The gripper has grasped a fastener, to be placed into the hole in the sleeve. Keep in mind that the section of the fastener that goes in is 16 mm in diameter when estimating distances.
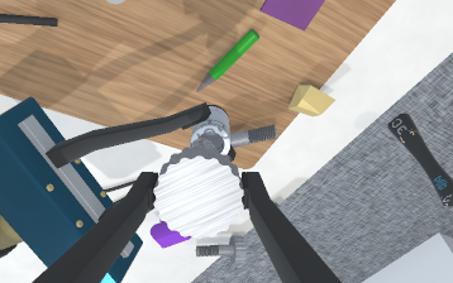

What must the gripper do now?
Swing the fastener's rear end 6° away from the camera, pivoting on its leading end. Move the fastener 4.4 mm right and 0.5 mm away from the camera. Then guide it straight in.
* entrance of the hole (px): [210, 144]
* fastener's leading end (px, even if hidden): [202, 150]
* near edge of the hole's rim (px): [211, 131]
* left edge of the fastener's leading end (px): [189, 150]
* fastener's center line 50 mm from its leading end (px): [199, 185]
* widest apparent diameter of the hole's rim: 28 px
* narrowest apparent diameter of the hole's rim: 26 px
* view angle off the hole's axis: 23°
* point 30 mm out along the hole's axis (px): [209, 167]
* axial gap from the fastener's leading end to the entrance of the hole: 11.0 mm
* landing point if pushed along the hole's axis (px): [203, 143]
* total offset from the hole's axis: 4.4 mm
